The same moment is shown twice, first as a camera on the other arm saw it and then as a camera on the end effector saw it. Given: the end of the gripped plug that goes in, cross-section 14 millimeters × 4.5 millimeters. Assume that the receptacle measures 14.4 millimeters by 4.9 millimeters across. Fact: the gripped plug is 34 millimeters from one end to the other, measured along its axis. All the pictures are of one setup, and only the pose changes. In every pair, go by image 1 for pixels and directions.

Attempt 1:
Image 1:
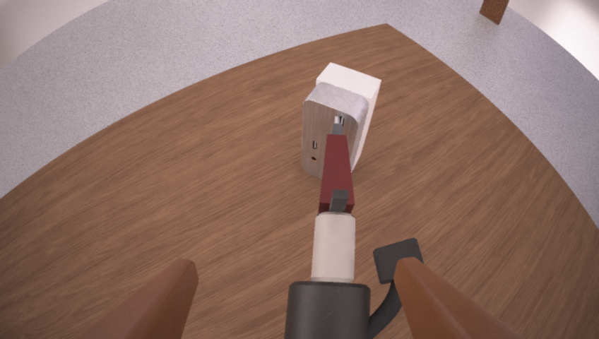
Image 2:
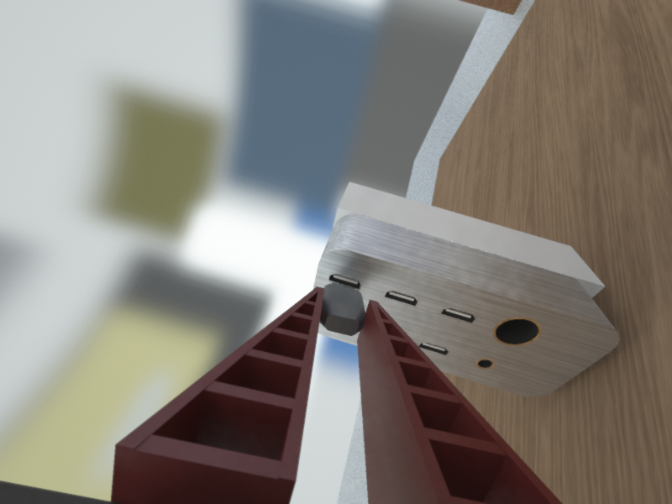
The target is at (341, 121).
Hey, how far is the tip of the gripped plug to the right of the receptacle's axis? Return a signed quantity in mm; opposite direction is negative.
-4.2
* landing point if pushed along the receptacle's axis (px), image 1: (337, 119)
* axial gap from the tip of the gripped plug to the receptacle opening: 1.4 mm

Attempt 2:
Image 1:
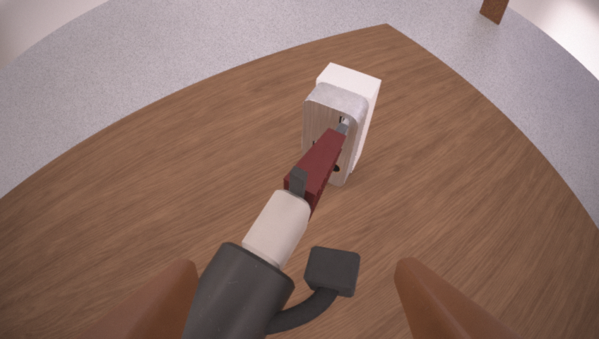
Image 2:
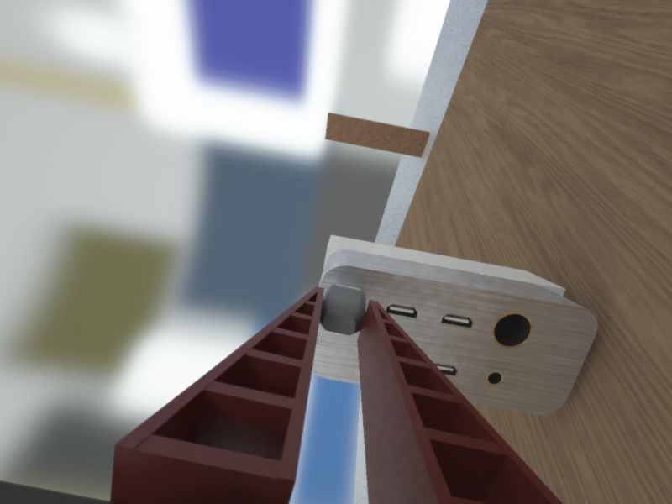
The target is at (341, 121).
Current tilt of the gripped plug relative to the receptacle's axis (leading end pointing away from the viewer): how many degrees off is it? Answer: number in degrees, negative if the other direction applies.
+5.3
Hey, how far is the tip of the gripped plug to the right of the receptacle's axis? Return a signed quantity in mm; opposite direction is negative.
+5.2
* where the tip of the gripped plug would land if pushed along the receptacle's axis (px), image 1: (346, 123)
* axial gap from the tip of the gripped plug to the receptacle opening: 0.8 mm

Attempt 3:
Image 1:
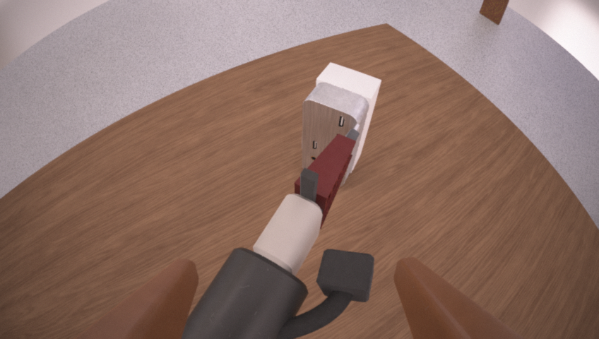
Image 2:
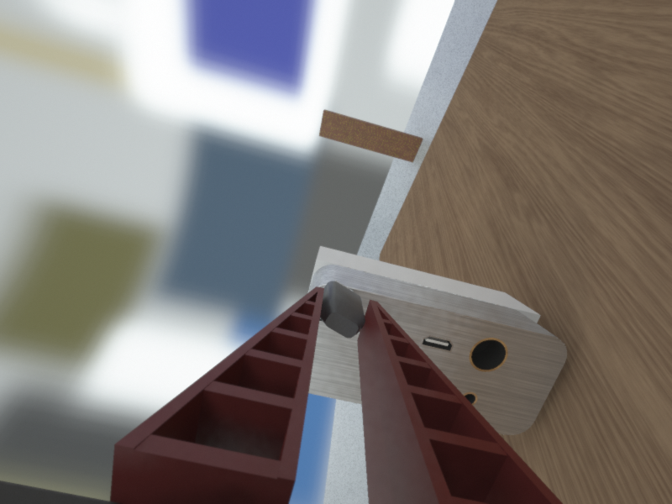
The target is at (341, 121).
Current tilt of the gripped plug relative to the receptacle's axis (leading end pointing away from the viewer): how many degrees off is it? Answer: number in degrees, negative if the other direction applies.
+0.8
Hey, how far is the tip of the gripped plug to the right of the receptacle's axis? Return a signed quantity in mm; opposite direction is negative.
+15.1
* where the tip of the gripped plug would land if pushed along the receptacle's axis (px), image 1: (356, 128)
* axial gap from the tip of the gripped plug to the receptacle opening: 0.2 mm
